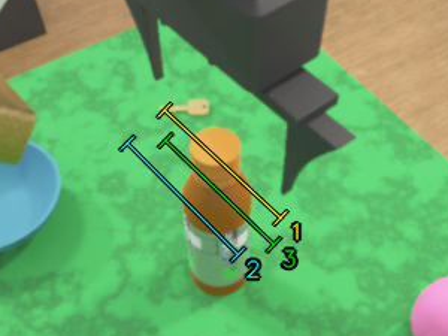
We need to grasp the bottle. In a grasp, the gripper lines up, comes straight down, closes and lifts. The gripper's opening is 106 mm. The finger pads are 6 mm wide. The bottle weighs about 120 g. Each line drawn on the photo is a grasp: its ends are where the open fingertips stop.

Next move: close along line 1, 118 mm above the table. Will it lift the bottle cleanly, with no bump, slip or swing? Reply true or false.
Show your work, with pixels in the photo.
Open fingertips: (164, 110) and (280, 217)
Way in: clear.
The fingers overlap it by 12 mm from their tips.
Width at the pads: 27 mm
Once gripped, the pads press on it head-on.
Weight: about 120 g
Center of mass: (218, 226), 2 mm horizontally from the middle of where it's gripped
The pads can hold that.
Answer: true
